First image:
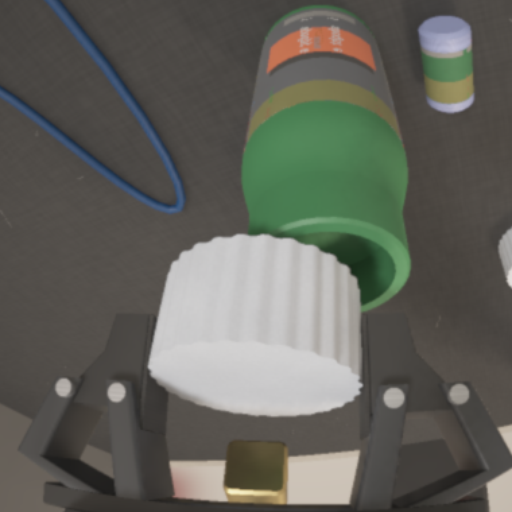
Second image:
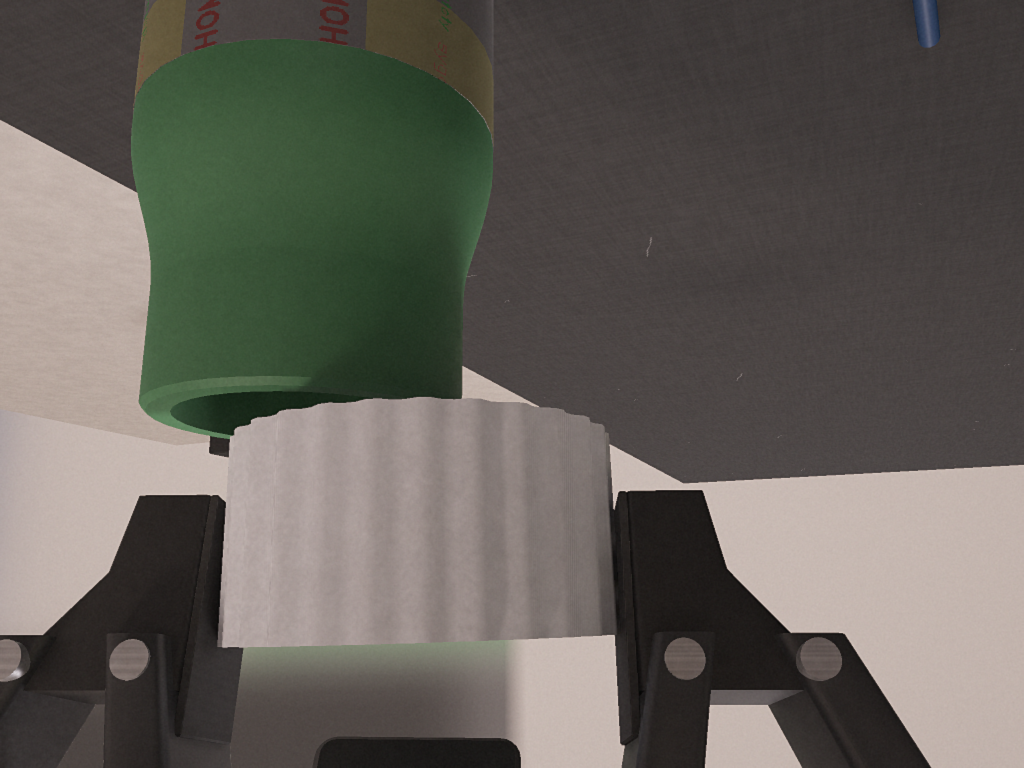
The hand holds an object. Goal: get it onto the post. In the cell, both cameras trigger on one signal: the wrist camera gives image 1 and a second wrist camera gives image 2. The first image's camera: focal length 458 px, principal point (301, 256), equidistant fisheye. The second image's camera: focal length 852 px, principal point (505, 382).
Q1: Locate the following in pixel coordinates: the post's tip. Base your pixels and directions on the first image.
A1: (327, 276)
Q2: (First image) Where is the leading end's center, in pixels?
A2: (262, 294)
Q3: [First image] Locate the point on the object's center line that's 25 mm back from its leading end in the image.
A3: (254, 382)
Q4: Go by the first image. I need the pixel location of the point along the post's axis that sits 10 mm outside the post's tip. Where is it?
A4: (328, 308)
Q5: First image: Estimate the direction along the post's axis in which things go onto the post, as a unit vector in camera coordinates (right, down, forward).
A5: [0.01, -0.79, 0.62]
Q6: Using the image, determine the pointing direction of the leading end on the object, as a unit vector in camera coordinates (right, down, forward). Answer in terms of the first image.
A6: [0.04, -0.81, 0.59]
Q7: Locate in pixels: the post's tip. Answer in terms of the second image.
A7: (306, 420)
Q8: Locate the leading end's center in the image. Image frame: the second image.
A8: (423, 444)
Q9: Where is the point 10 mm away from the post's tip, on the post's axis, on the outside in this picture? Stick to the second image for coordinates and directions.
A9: (302, 490)
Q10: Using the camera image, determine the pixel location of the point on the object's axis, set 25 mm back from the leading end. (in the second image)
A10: (424, 631)
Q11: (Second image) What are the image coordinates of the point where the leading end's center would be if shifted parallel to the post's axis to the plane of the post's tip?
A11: (424, 416)
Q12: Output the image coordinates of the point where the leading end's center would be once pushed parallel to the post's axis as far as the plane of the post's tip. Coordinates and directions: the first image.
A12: (263, 282)
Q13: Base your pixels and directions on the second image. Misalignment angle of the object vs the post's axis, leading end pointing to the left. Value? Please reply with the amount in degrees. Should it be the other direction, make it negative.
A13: 1
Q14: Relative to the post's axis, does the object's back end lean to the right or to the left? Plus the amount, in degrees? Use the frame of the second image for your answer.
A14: Right, 1°
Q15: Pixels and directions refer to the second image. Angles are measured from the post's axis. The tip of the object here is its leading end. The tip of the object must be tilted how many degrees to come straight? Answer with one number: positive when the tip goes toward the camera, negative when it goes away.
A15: +2°
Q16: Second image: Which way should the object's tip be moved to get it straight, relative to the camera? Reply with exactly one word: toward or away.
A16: toward
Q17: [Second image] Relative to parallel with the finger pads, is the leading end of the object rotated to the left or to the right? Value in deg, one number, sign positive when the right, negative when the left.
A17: -1
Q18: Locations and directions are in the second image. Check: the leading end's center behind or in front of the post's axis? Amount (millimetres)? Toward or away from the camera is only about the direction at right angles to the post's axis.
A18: In front, 6 mm
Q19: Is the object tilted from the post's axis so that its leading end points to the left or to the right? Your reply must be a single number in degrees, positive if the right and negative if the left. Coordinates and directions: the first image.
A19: 1
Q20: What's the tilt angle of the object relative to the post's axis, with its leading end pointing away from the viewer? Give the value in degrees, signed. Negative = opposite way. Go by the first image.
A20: -2
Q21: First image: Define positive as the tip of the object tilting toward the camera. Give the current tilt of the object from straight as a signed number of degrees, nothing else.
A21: 2
